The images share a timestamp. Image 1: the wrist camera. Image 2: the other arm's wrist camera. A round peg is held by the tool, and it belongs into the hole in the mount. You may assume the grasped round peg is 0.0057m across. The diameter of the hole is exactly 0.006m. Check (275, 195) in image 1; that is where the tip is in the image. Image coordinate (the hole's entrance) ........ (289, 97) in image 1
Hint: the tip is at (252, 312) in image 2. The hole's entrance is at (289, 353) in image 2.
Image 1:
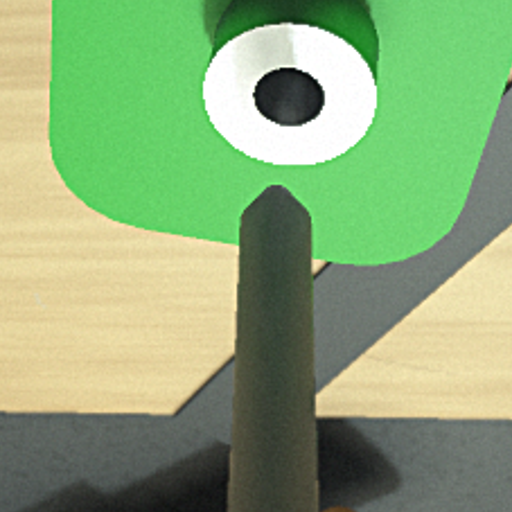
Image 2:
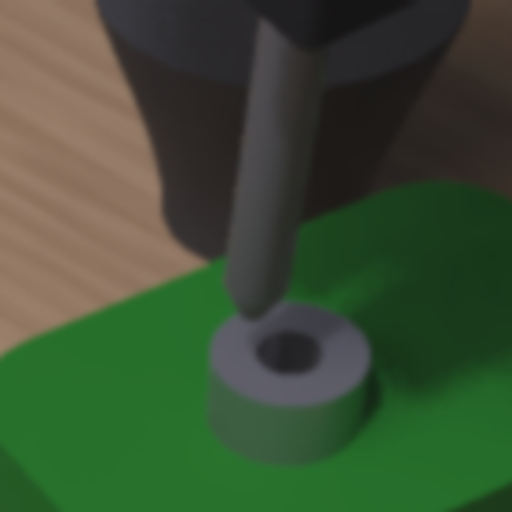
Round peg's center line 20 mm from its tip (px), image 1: (274, 382)
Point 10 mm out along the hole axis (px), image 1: (278, 174)
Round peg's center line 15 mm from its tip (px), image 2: (272, 178)
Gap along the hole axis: 7 mm
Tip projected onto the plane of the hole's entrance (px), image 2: (247, 373)
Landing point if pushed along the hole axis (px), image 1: (283, 142)

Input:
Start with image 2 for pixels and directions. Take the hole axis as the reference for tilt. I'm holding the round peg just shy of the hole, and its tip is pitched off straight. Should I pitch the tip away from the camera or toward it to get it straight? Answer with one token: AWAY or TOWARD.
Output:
TOWARD

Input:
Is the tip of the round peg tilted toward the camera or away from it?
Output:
away

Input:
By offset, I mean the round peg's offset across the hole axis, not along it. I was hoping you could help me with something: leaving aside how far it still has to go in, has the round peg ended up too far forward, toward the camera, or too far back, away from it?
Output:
forward

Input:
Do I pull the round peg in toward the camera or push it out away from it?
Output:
Push it out away from the camera, 3 mm.

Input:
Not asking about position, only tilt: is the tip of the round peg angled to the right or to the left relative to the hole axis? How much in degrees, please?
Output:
3° left
